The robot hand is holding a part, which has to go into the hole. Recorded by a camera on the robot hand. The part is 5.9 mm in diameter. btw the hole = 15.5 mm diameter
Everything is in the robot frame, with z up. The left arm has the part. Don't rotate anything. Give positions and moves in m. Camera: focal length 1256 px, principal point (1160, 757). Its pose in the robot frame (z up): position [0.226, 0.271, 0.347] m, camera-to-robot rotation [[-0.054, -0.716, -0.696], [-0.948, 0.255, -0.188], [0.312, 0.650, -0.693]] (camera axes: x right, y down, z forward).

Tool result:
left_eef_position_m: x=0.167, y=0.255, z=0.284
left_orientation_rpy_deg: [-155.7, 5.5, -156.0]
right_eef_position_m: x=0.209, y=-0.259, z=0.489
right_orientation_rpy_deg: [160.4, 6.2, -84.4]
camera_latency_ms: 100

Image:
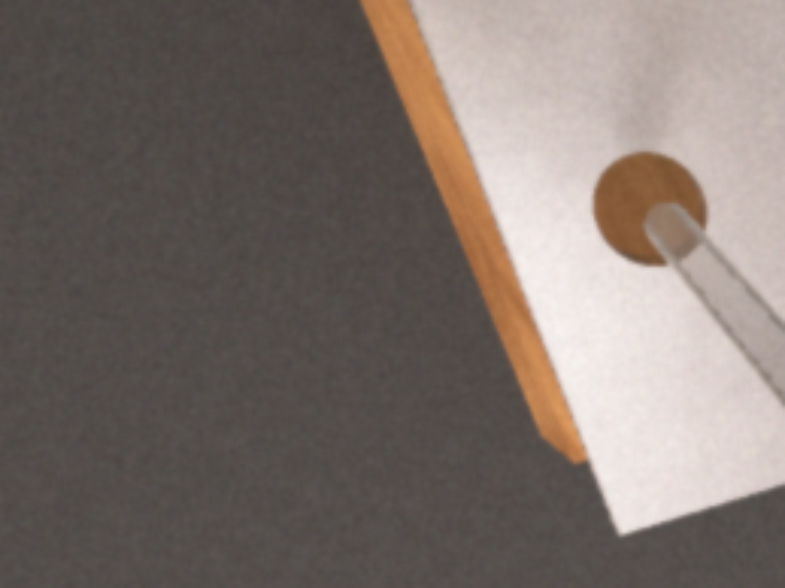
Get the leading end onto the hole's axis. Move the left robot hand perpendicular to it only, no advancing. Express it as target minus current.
x=-0.004, y=-0.001, z=0.000
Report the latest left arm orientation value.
[-155.7, 5.5, -156.0]
